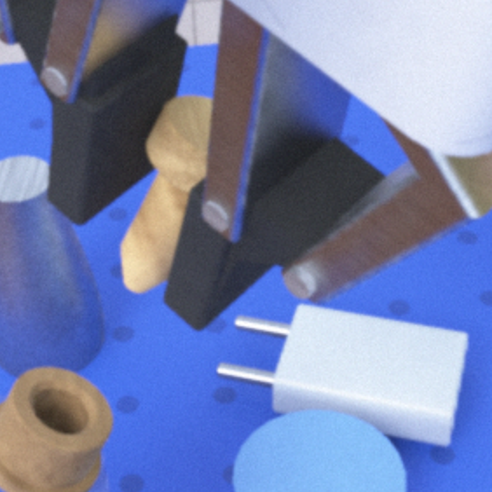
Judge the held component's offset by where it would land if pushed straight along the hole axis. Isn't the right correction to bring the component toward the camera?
Yes
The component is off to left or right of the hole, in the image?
Right
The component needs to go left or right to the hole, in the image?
Left
